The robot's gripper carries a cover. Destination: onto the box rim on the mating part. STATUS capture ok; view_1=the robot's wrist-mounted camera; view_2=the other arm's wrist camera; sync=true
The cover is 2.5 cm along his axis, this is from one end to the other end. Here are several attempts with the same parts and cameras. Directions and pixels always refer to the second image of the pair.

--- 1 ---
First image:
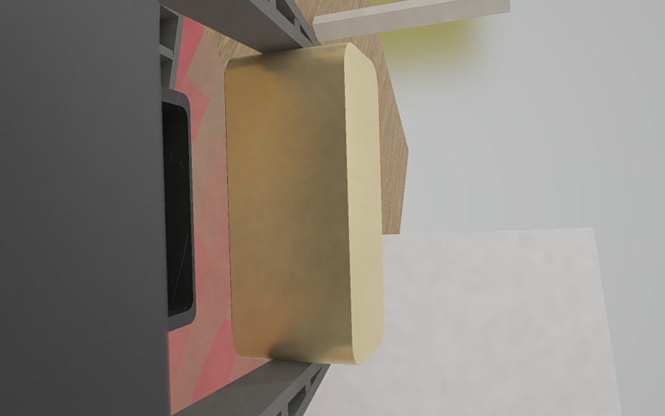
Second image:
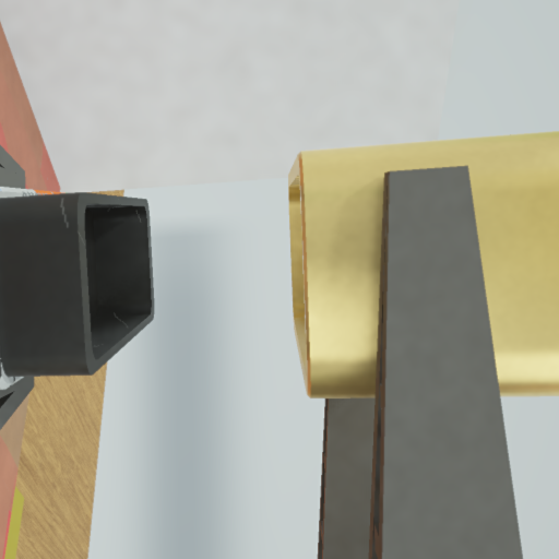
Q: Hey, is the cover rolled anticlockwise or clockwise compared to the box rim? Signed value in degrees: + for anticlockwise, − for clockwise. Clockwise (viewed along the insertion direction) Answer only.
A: 0
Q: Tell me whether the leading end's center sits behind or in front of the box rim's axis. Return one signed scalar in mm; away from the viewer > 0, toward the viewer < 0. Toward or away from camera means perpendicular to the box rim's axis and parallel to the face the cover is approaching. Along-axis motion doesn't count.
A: 0.1
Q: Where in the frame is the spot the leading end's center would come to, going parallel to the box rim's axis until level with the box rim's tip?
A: (125,270)
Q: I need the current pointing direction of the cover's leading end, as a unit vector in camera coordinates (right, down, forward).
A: [-0.97, 0.04, 0.25]

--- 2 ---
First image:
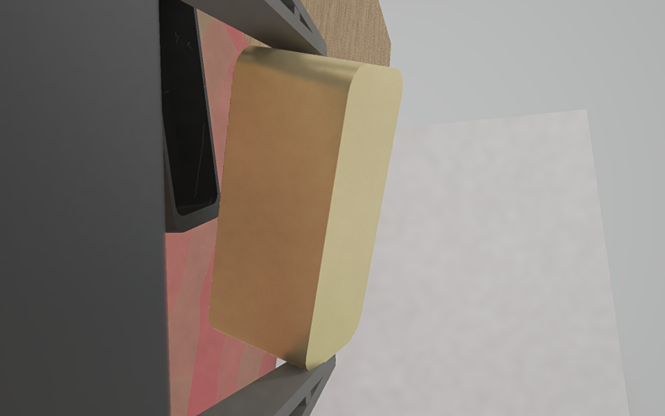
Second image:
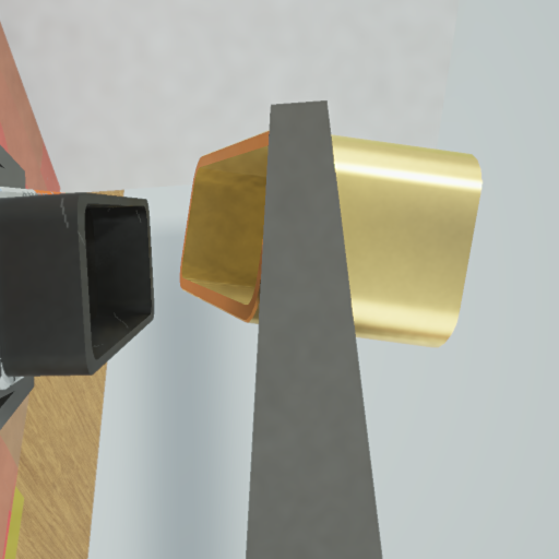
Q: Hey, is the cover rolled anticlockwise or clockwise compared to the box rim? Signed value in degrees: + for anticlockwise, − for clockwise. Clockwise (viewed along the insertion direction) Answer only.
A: -1
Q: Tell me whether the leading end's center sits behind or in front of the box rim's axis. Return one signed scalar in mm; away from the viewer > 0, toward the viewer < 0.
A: 21.7
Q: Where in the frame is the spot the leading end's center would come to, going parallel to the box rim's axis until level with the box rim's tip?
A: (145,228)
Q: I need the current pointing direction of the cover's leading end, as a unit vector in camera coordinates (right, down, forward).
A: [-0.99, -0.13, -0.02]
